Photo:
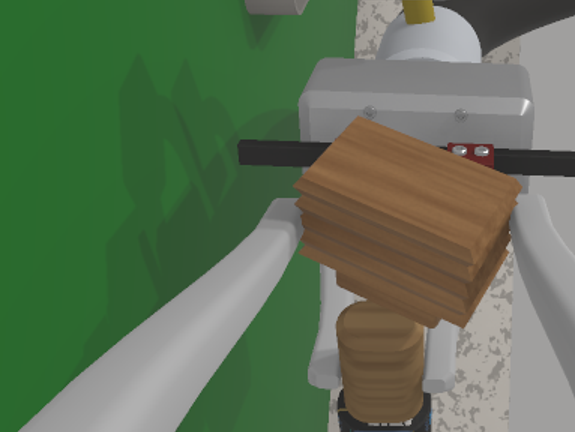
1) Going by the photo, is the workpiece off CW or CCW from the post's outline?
It's off 26° CW.
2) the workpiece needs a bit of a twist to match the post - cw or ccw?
ccw
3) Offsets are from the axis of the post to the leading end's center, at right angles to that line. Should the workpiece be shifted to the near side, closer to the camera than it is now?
Yes
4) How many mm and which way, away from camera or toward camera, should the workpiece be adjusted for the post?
2 mm toward the camera.
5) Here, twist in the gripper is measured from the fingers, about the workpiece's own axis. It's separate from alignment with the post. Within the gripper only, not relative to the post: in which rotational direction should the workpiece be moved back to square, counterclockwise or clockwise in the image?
Counterclockwise
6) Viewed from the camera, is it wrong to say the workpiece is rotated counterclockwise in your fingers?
Yes
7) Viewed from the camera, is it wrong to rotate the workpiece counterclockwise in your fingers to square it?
No
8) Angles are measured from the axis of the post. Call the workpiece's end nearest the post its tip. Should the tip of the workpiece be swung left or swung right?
It should be swung right.
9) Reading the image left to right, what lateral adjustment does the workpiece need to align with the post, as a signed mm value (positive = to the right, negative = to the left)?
-6 mm
